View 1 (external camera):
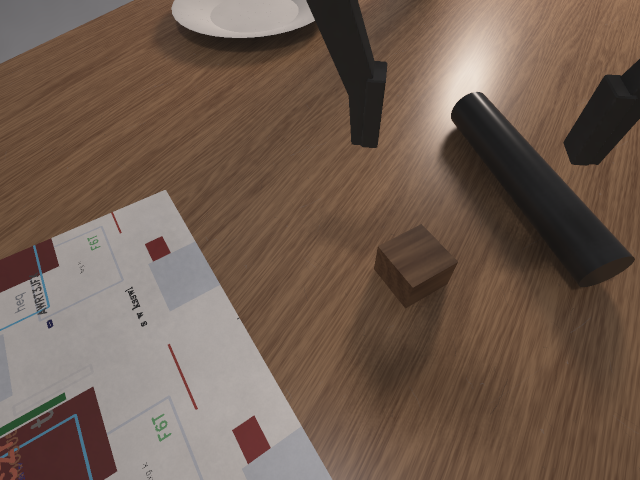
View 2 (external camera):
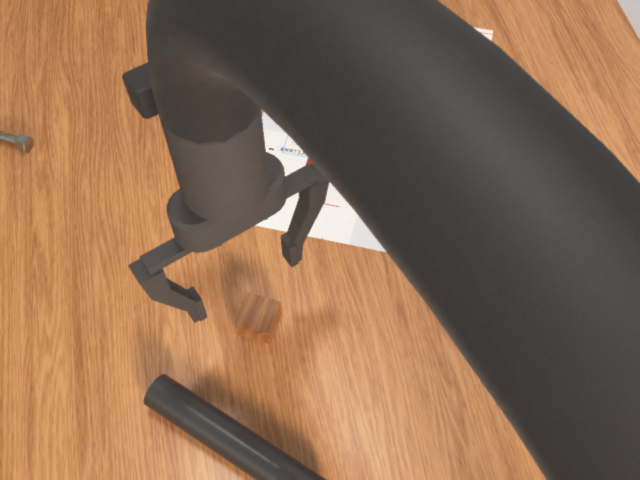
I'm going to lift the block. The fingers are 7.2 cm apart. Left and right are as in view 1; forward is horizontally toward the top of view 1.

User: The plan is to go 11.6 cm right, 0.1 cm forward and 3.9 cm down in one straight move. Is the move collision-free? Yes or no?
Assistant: Yes
